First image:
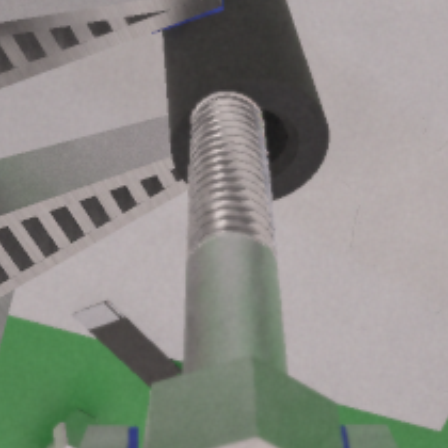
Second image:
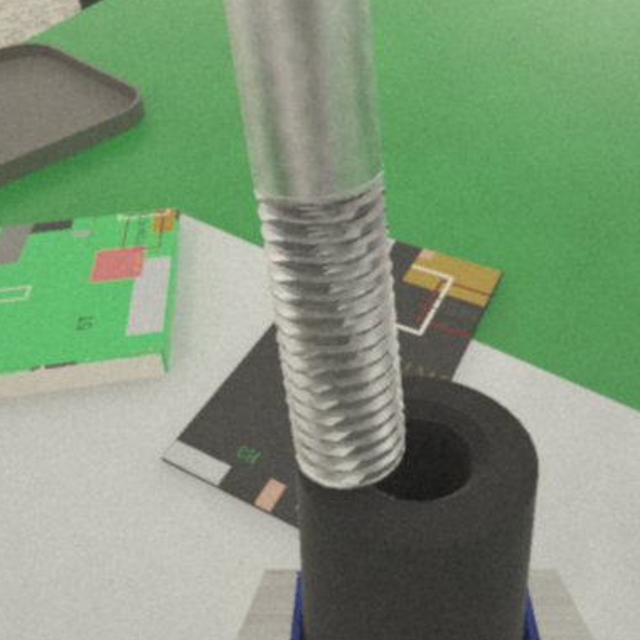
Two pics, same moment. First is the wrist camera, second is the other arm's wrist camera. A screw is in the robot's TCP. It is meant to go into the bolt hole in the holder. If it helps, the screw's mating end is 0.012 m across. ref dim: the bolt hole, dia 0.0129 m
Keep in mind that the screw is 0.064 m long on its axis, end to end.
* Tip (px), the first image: (227, 120)
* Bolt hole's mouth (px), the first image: (250, 146)
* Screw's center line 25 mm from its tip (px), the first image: (230, 229)
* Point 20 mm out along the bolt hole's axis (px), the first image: (269, 236)
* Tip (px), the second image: (351, 449)
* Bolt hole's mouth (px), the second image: (416, 445)
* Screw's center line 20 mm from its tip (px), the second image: (332, 290)
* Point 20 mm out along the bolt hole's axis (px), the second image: (420, 283)
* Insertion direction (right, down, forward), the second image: [0.00, 0.94, 0.33]
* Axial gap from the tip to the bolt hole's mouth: 0.7 mm
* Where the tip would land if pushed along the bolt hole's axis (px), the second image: (351, 454)
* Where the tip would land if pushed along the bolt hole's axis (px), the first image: (226, 117)

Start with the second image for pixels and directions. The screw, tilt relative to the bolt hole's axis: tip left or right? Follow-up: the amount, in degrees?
4.6 degrees right

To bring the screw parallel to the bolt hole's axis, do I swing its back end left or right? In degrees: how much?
4.6 degrees right

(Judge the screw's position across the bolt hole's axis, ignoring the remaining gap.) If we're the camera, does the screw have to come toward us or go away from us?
away from us

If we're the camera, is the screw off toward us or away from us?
toward us

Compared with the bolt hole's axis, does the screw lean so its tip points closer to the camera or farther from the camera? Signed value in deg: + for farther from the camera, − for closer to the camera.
3.7

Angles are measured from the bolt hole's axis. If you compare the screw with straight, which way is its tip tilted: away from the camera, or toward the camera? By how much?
Away from the camera, 3.7 degrees

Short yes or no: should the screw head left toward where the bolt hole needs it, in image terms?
No

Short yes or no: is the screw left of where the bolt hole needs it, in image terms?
Yes
